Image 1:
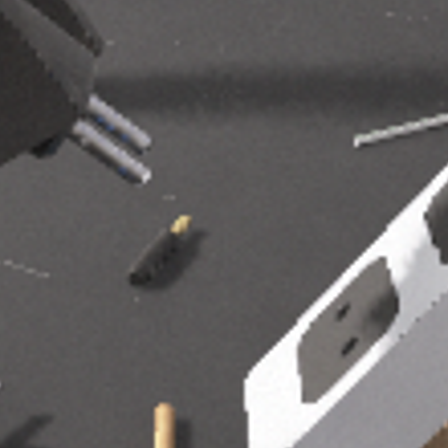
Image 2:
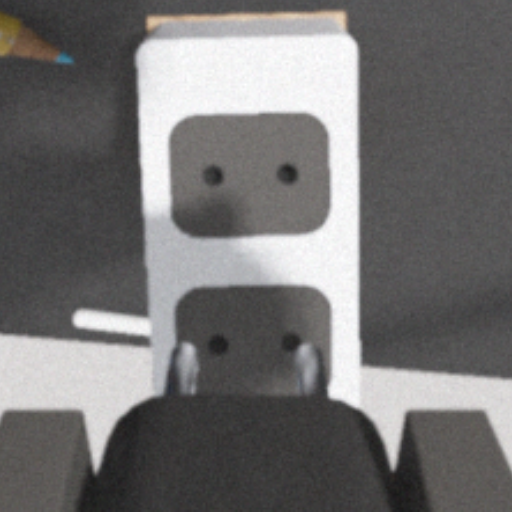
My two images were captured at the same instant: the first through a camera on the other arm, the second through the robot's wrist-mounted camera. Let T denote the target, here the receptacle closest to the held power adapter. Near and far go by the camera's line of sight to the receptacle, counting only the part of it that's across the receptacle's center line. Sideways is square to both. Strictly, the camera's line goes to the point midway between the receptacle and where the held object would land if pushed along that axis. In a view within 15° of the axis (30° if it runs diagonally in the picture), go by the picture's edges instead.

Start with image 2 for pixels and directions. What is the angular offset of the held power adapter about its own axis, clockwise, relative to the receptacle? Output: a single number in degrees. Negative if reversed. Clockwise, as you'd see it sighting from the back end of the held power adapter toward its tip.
2
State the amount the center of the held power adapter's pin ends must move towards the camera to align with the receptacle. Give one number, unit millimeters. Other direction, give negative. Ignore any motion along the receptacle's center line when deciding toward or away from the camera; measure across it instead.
-0.3
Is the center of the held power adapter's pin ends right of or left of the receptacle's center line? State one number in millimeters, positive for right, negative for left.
-1.0
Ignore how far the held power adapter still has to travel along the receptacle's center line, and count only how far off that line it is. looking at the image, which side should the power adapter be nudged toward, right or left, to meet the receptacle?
right
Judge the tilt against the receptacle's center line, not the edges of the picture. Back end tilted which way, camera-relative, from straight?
Toward the camera.
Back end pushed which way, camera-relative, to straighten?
Away from the camera.
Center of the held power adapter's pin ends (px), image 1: (146, 164)
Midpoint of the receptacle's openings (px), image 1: (345, 328)
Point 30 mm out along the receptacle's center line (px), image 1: (244, 243)
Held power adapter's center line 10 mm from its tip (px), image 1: (102, 132)
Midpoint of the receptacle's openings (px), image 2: (249, 175)
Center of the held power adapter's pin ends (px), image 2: (246, 355)
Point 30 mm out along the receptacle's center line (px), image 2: (251, 250)
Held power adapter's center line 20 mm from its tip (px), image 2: (245, 485)
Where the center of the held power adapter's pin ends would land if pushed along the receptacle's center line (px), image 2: (245, 174)
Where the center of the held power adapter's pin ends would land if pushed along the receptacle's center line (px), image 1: (344, 331)
